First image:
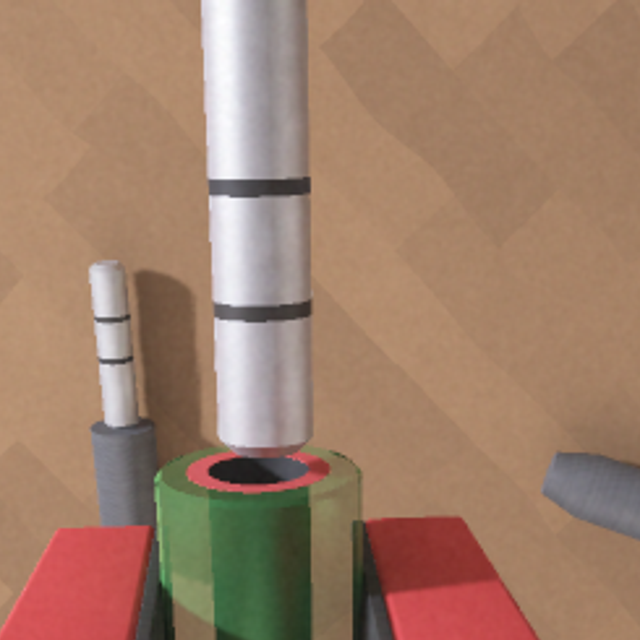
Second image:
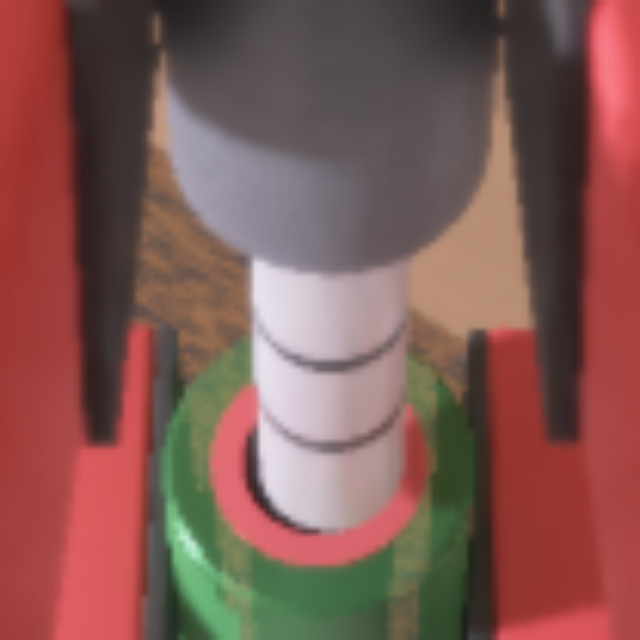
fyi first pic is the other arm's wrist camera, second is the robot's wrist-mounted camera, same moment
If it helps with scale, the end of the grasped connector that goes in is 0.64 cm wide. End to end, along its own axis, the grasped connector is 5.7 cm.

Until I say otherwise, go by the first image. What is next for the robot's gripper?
Tilt the grasped connector's back end 3° closer to the camera, pivoting on its tip. Move the grasped connector 1 mm left and 1 mm farther from the camera. Then slide it straight in.
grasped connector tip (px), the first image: (266, 450)
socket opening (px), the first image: (258, 470)
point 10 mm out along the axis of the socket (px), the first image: (253, 324)
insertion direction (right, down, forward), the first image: [0.02, 0.92, 0.40]
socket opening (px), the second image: (319, 462)
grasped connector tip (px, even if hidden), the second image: (331, 472)
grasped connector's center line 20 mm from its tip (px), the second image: (331, 259)
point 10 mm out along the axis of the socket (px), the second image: (317, 372)
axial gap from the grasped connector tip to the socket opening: 2 mm
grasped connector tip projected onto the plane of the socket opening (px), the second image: (331, 487)
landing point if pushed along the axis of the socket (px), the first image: (267, 475)

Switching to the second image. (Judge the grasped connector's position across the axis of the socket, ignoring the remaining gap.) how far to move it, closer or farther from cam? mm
farther, 1 mm

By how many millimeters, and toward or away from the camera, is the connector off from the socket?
1 mm toward the camera.
